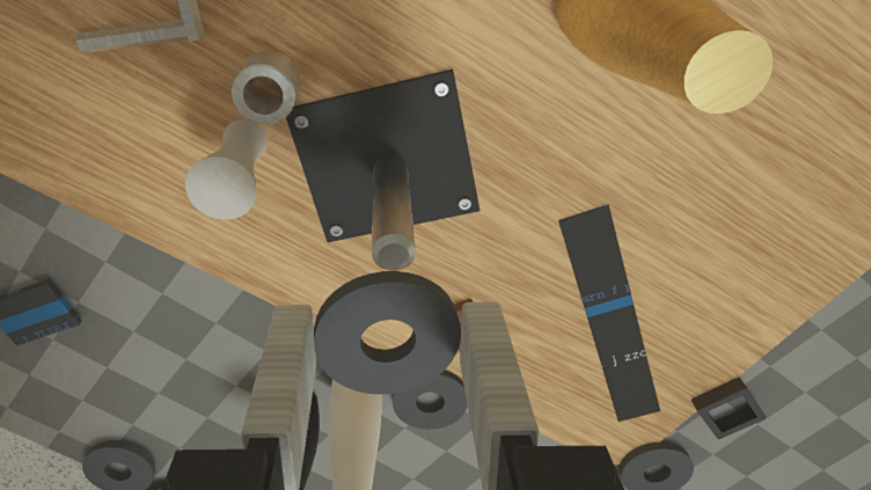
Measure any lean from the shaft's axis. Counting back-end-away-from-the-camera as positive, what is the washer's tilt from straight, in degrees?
2 degrees
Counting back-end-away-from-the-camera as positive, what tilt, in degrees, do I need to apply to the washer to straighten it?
-2 degrees
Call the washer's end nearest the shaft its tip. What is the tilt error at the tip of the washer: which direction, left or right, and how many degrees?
Left, 5°
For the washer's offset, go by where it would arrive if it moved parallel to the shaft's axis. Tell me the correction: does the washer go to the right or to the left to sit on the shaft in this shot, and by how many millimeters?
To the right, 2.5 millimeters
